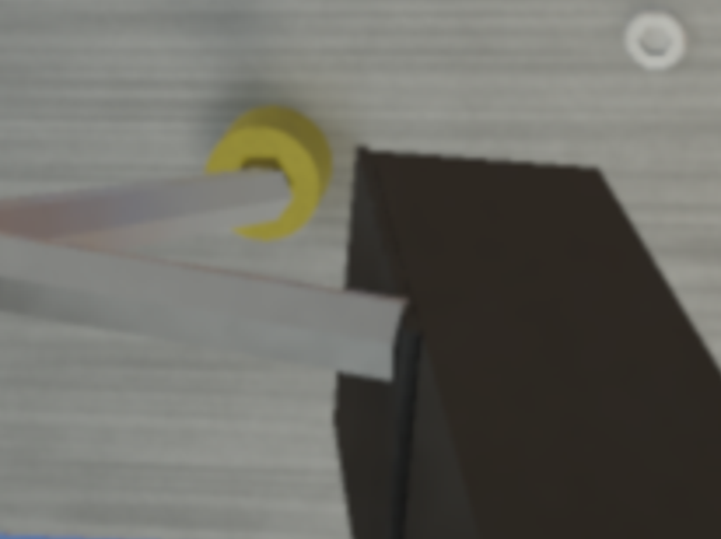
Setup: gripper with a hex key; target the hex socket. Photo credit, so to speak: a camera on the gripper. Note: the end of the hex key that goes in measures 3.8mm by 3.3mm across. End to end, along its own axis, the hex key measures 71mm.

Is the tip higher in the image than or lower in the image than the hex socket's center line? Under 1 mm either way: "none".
Higher

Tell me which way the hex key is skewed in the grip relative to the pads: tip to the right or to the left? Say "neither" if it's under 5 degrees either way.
Right

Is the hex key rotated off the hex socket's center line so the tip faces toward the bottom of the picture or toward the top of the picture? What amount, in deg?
16 degrees down

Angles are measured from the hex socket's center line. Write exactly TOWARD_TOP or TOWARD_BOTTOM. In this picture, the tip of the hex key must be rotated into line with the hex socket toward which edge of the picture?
TOWARD_TOP

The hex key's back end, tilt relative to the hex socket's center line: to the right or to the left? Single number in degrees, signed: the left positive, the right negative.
3

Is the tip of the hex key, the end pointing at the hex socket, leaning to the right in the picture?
Yes

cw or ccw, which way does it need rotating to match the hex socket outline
ccw

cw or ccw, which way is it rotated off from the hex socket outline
cw

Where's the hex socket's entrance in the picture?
(261, 184)

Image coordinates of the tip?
(267, 193)

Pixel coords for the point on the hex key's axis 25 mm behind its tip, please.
(164, 209)

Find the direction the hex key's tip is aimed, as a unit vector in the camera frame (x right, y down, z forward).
[0.28, 0.11, 0.95]

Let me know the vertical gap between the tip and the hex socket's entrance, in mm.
10.0

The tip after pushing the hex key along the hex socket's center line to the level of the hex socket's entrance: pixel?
(295, 150)

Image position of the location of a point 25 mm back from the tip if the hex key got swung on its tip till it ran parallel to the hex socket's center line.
(184, 324)
